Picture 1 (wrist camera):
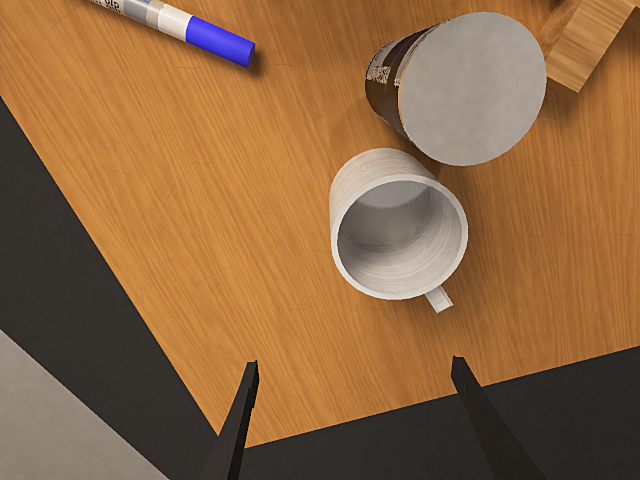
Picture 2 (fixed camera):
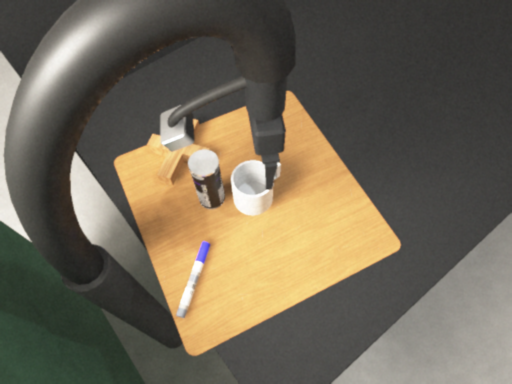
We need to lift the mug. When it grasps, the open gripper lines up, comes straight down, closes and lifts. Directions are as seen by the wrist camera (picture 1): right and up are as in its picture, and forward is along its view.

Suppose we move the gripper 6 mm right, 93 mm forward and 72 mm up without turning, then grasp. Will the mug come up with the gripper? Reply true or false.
true

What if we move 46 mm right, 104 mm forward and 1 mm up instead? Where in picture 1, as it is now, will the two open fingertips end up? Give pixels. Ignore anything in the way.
(351, 316) and (469, 314)
